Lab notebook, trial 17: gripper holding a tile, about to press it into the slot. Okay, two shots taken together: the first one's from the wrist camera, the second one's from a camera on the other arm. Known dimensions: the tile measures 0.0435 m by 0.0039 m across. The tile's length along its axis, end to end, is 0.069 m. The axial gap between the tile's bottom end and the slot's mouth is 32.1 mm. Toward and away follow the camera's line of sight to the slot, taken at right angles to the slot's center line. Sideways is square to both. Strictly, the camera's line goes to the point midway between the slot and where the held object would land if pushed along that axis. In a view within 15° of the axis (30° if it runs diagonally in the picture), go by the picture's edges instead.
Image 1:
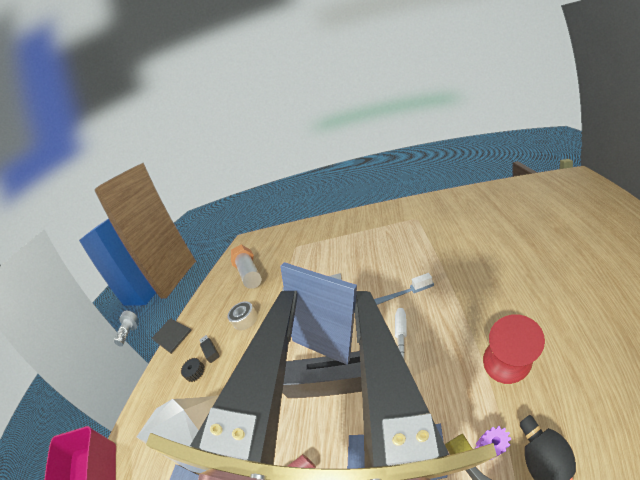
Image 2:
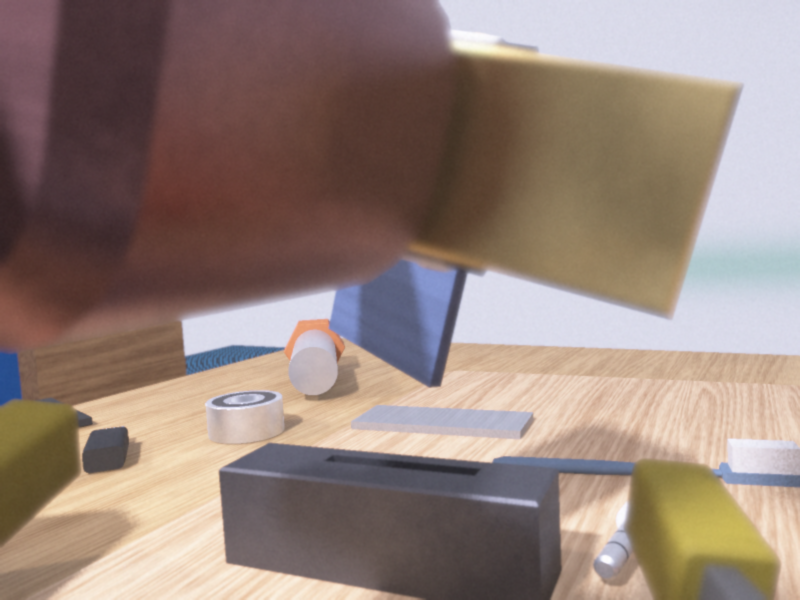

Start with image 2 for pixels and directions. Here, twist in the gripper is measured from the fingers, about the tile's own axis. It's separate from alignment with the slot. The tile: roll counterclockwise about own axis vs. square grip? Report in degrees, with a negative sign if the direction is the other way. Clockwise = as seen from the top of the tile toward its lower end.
-26
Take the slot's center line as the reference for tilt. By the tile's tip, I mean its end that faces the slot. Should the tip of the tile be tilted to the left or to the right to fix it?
The tip should be tilted to the right.
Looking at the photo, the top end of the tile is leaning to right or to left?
right
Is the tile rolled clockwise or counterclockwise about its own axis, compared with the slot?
clockwise
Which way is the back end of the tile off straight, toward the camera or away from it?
Toward the camera, by 7°.
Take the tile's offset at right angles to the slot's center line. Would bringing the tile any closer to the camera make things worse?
Yes
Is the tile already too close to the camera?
Yes
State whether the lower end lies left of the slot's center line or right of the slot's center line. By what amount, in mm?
left, 3.7 mm
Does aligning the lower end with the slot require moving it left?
no
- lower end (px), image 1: (320, 351)
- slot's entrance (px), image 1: (332, 363)
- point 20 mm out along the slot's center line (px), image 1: (325, 350)
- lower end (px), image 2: (379, 355)
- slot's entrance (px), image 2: (399, 464)
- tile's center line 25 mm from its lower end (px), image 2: (399, 263)
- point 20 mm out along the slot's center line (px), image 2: (395, 393)
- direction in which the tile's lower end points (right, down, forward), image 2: [-0.21, 0.96, 0.20]
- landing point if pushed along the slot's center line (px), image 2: (386, 475)
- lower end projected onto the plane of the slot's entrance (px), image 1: (332, 372)
